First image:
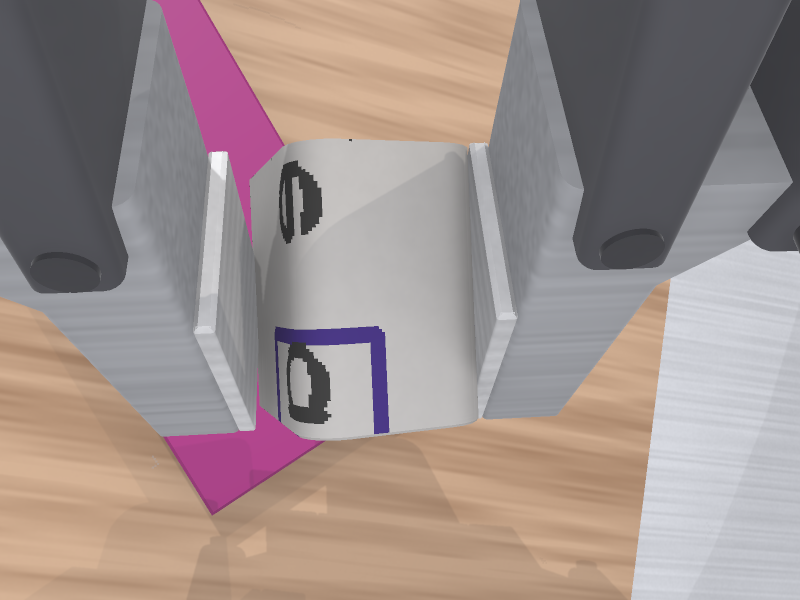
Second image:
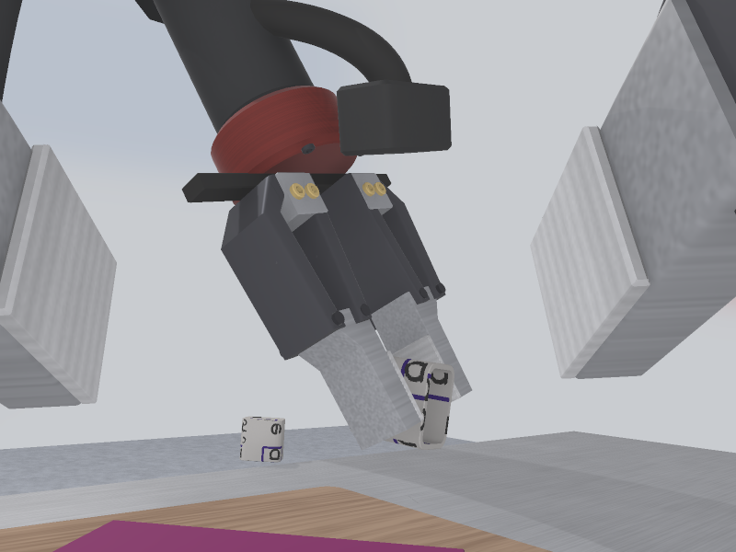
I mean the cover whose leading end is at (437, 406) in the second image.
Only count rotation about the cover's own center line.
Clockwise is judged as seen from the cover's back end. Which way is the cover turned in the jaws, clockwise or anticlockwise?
anticlockwise
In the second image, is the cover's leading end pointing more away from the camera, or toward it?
toward
